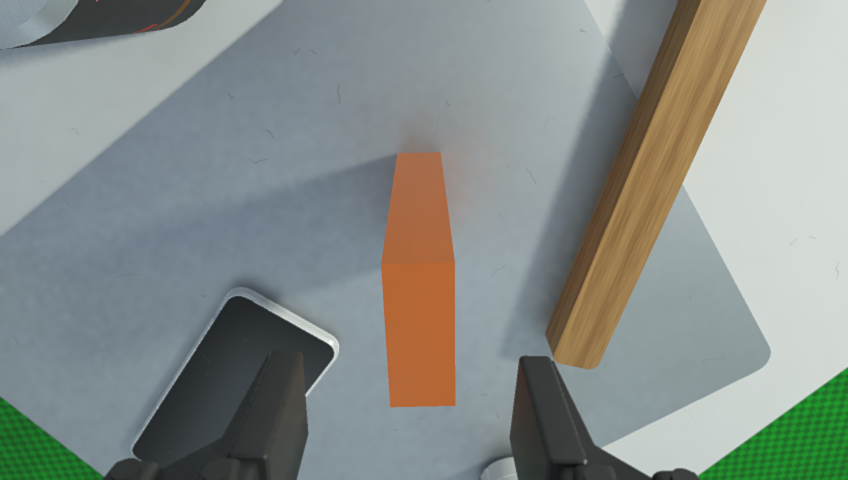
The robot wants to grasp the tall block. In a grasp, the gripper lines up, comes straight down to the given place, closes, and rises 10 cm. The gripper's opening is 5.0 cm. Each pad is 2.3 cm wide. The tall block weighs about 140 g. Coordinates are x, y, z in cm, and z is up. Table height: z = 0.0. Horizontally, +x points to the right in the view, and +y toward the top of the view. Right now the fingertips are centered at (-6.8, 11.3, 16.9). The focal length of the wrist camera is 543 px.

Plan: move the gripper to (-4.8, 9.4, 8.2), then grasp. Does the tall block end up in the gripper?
No

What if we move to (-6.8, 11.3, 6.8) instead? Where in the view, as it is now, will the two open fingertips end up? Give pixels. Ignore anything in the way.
(353, 229) and (475, 233)

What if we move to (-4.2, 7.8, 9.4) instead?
(418, 338) and (544, 340)

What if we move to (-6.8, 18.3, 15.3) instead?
(292, 86) and (523, 93)
